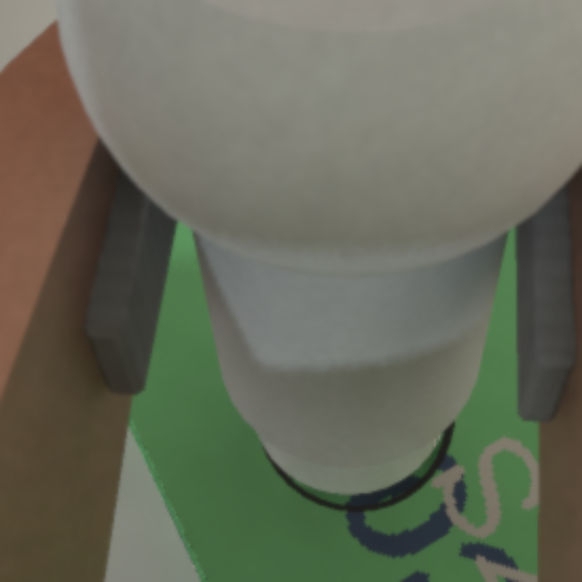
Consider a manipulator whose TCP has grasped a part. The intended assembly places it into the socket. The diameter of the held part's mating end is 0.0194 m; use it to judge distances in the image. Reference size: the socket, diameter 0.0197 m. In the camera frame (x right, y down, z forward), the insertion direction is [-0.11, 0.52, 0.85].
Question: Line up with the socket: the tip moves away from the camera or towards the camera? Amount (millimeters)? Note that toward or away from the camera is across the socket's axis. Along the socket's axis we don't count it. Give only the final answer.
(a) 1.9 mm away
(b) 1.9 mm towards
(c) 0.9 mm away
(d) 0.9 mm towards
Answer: a
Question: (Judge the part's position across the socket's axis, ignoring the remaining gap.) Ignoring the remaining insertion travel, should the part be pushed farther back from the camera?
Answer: Yes.
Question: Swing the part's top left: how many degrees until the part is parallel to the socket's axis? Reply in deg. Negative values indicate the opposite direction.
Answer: -6
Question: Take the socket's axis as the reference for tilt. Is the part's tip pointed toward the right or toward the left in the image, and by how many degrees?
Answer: Toward the right, 6°
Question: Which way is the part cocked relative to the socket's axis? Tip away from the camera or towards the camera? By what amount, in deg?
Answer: Towards, 5 degrees
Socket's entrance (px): (356, 407)
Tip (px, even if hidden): (350, 398)
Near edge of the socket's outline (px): (329, 499)
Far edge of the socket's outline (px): (380, 322)
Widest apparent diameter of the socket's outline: 187 px
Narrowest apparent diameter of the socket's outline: 183 px
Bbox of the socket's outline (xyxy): [263, 318, 447, 503]
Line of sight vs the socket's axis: 16 degrees
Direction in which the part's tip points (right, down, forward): [-0.03, 0.62, 0.79]
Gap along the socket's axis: 8.8 mm
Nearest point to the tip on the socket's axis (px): (363, 382)
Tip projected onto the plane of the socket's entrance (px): (343, 422)
